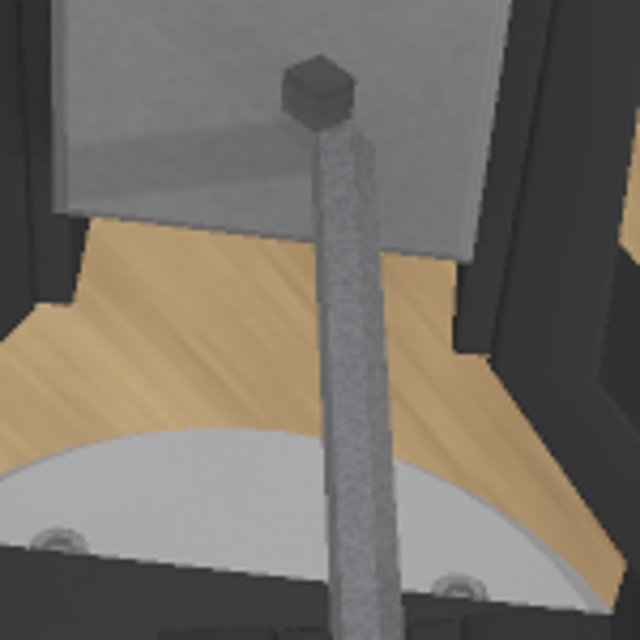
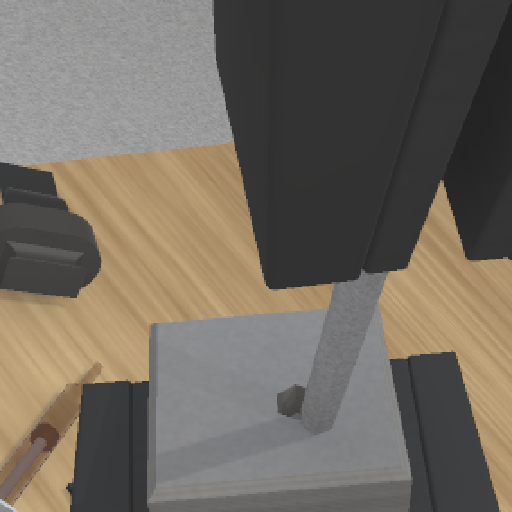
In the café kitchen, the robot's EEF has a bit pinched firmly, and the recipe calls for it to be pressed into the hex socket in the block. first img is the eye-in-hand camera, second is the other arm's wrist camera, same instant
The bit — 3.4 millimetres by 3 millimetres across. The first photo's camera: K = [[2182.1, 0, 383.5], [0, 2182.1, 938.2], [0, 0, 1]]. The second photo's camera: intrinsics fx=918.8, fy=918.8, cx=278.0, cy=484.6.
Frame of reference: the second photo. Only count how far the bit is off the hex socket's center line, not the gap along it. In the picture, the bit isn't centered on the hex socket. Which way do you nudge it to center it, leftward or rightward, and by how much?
Leftward, 1.7 mm

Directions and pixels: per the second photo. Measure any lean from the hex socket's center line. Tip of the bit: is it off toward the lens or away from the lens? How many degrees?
Away from the lens, 15°

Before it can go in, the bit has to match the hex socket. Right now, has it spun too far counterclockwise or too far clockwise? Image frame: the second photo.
clockwise

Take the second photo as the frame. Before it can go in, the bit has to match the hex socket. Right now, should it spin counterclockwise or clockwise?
counterclockwise

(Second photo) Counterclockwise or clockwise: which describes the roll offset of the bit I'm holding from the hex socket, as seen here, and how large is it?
Clockwise, 12°.

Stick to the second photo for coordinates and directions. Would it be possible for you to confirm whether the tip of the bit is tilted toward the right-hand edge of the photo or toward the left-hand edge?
It is tilted toward the left-hand edge.

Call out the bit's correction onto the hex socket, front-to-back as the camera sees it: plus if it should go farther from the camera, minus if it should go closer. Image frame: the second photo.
+2.5 mm

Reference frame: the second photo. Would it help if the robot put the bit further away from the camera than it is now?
Yes
